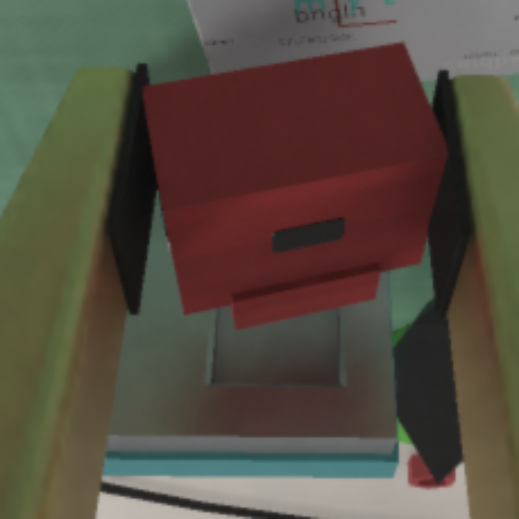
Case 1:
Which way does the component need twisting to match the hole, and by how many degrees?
Clockwise, 14°
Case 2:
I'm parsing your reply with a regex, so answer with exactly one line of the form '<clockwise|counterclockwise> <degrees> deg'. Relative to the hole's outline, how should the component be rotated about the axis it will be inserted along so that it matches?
clockwise 14 deg
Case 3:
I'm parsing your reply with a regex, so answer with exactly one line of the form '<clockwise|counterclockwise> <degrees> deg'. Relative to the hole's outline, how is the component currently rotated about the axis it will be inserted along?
counterclockwise 14 deg
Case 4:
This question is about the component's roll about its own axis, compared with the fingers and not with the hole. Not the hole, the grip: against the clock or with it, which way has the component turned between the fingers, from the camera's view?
against
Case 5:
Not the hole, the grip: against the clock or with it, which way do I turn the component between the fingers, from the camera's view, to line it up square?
with
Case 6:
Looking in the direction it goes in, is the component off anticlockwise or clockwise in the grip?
anticlockwise
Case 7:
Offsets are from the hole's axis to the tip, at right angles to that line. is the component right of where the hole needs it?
yes
